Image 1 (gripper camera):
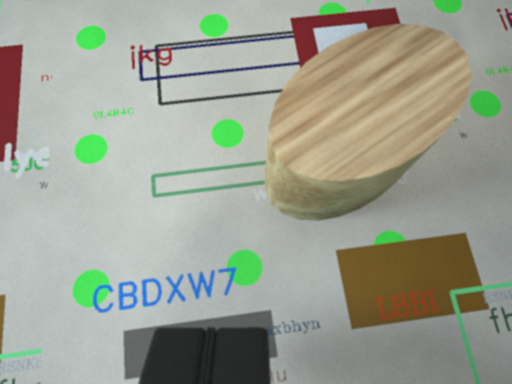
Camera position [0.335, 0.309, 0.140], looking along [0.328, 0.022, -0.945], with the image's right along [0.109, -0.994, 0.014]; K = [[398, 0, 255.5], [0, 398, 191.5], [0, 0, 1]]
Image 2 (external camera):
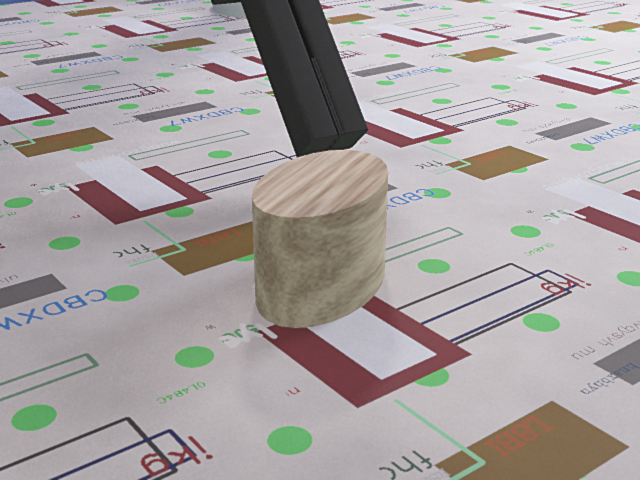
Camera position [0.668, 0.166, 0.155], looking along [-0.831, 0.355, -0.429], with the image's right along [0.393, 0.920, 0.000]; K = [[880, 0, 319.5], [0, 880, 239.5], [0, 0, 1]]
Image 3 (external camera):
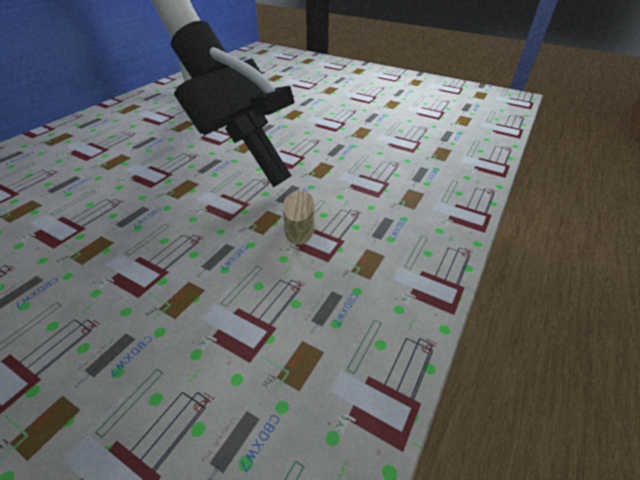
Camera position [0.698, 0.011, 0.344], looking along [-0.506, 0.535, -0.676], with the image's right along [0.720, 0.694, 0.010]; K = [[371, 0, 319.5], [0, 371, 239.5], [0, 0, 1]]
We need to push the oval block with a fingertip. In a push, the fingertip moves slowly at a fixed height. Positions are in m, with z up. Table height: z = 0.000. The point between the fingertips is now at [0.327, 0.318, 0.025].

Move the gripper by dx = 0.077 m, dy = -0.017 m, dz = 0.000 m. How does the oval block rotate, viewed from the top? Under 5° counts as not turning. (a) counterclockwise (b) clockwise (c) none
b
